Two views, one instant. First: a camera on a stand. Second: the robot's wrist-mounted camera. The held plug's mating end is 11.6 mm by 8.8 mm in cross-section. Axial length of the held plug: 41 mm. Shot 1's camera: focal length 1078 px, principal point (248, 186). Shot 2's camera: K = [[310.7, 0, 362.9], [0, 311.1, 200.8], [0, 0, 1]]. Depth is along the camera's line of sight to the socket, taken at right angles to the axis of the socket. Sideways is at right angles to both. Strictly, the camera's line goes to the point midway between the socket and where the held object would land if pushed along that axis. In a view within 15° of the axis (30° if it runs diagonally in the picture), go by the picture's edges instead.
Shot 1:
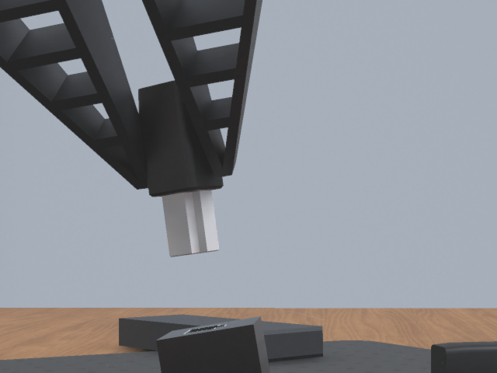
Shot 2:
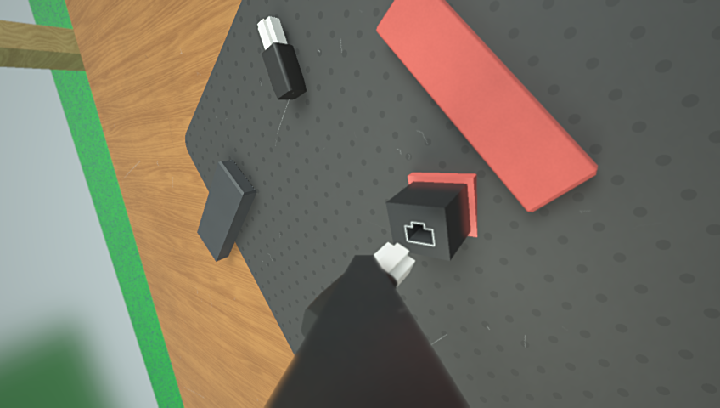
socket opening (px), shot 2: (419, 235)
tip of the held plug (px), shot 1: (194, 253)
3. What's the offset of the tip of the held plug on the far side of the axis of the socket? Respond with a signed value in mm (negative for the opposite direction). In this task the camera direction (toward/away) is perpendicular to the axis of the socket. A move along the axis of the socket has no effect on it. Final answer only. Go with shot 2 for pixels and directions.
-1.9
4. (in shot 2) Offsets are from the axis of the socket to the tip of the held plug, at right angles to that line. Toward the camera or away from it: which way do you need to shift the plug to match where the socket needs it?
Away
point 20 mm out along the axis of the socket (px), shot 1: (188, 247)
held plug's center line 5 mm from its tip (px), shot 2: (391, 264)
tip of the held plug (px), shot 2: (398, 257)
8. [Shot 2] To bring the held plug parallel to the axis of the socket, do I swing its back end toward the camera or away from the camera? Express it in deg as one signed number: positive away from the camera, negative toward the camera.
1.6
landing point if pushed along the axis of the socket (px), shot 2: (421, 232)
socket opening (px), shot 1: (202, 329)
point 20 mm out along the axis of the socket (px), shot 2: (394, 262)
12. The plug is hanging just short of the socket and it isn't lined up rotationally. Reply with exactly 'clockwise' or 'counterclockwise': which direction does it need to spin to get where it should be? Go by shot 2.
counterclockwise
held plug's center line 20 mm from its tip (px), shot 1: (184, 172)
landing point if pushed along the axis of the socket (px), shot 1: (207, 328)
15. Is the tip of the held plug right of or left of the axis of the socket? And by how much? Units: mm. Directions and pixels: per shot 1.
1.3 mm right
